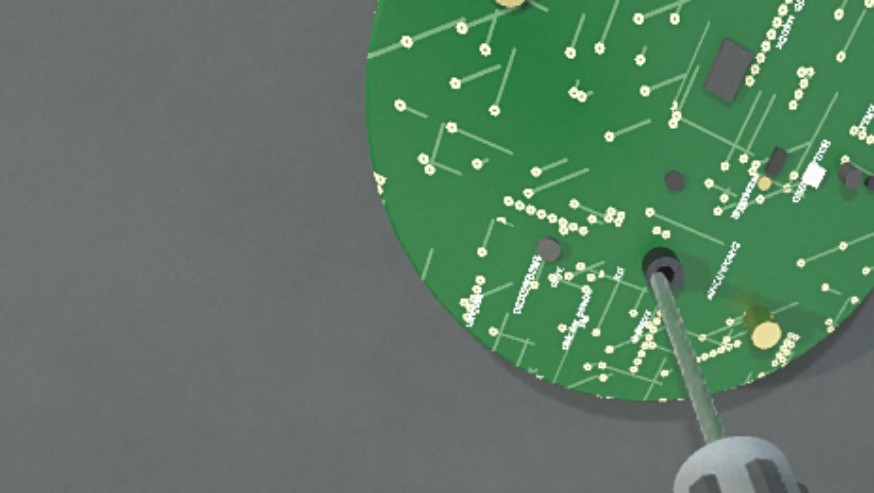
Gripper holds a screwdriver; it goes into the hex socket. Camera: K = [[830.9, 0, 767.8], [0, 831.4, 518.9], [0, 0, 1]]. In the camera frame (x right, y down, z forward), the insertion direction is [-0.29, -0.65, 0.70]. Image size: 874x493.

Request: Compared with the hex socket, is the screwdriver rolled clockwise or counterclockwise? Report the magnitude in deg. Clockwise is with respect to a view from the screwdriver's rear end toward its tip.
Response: Unclear from this view: probably between 18° clockwise and 12° counterclockwise. A closer look or another angle would help.

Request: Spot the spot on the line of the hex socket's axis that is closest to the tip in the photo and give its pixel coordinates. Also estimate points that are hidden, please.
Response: (665, 275)

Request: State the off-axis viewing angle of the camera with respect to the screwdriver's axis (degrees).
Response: 28°

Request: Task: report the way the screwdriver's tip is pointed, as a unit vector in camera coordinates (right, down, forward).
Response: [-0.26, -0.67, 0.70]

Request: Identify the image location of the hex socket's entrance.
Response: (665, 275)

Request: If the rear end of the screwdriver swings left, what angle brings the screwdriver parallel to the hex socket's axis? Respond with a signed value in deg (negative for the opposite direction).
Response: -2

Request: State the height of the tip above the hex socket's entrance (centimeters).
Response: 0.0 cm

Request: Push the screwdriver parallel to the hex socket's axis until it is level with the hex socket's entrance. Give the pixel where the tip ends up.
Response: (657, 278)

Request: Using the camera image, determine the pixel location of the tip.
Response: (657, 278)
